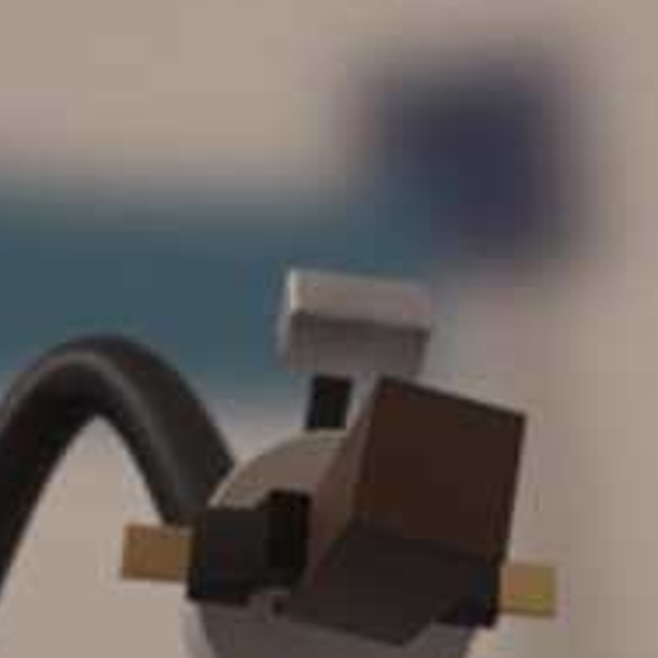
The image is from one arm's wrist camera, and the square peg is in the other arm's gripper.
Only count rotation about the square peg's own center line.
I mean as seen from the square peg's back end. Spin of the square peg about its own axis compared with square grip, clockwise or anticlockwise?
Anticlockwise
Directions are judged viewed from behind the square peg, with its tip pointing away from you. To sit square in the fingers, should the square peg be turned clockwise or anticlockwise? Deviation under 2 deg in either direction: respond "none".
Clockwise
